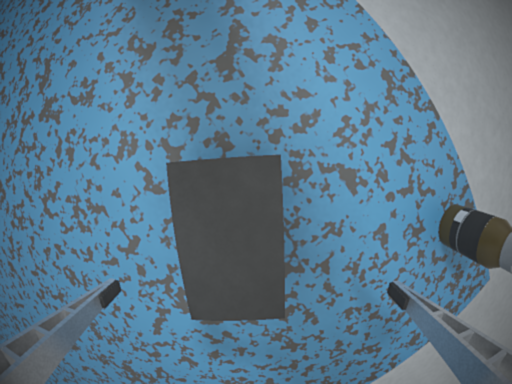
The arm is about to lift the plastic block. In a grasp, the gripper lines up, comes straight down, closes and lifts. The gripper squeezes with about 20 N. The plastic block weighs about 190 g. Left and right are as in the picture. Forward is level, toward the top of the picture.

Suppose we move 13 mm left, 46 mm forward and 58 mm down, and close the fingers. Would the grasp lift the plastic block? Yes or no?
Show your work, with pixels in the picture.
Open fingertips: [142, 165] and [327, 165]
Their height above the table: 19 mm
Way in: clear.
The fingers overlap it by 19 mm from their tips.
Width at the pads: 57 mm
Once gripped, the pads press on it head-on.
Weight: about 190 g
Center of mass: [232, 238], 45 mm horizontally from the middle of where it's gripped
The pads can hold that.
Answer: Yes
